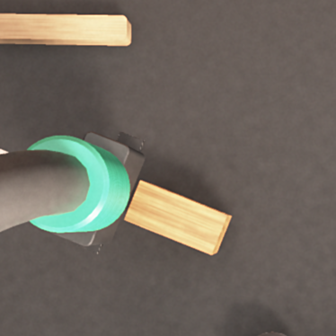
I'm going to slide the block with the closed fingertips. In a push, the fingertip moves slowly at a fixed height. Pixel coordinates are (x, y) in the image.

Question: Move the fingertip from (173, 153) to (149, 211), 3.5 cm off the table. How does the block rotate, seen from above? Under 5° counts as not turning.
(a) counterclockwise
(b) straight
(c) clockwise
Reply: a
